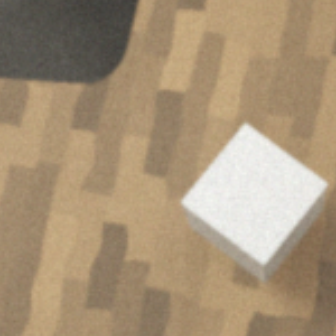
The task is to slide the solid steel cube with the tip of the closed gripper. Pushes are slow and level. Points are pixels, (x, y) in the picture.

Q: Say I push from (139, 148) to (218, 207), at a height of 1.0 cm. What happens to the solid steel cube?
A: It slides, and turns counterclockwise by about 25° (seen from above).
